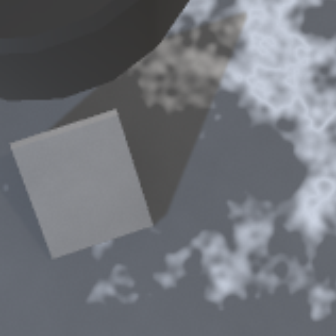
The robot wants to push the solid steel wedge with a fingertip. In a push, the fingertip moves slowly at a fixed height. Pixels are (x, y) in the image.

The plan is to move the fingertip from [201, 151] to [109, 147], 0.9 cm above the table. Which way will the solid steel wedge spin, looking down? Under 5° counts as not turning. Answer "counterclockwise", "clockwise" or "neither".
counterclockwise
